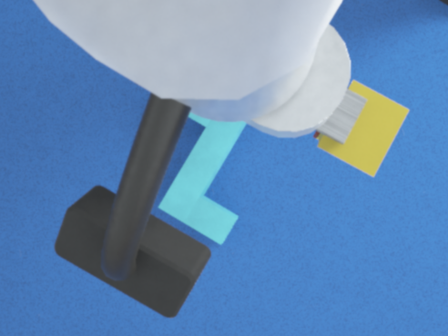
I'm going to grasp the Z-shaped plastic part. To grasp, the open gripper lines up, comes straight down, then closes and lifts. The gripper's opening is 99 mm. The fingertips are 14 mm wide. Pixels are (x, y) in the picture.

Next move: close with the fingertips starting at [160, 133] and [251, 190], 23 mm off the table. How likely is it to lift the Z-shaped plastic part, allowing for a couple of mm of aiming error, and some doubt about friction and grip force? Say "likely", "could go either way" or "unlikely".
could go either way
